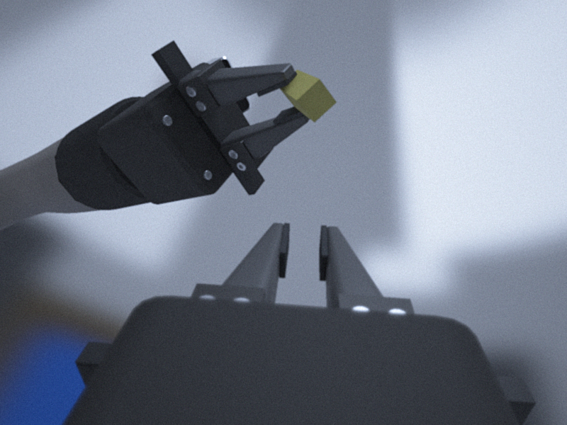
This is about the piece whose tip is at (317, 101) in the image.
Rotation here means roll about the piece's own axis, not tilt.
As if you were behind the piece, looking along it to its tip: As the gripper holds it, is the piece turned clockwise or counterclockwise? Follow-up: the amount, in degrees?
11° clockwise
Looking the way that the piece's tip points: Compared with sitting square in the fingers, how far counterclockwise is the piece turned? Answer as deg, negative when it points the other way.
-11
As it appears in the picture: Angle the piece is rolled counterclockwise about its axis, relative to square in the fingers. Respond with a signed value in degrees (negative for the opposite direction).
11
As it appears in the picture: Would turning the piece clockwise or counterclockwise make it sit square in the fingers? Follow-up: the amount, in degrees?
11° clockwise
